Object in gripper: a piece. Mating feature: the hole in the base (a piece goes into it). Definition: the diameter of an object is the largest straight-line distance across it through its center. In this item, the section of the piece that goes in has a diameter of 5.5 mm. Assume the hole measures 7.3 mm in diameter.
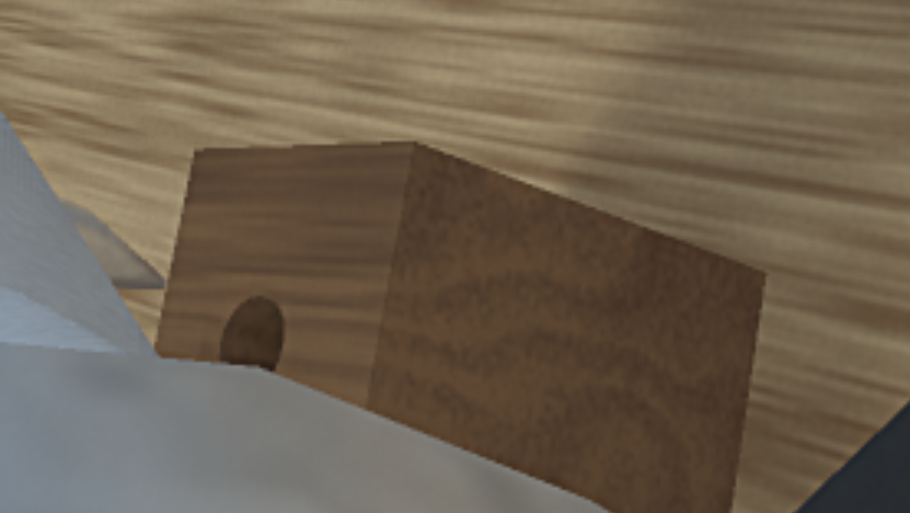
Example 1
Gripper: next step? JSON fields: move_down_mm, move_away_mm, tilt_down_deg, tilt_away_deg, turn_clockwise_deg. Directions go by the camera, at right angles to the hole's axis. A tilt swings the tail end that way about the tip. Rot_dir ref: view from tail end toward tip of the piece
{"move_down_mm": 2.2, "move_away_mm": 9.4, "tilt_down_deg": 4, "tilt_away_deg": 5, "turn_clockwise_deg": 0}
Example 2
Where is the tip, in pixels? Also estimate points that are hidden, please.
(161, 283)
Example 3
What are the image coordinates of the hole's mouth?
(240, 341)
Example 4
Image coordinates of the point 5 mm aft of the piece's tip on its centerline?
(106, 261)
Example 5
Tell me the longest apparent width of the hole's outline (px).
99 px
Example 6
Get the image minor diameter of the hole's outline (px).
63 px
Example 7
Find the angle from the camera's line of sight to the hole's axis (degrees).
51.5 degrees
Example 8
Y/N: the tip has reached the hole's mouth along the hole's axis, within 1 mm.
No
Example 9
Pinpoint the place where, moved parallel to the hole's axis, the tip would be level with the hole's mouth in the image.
(331, 336)
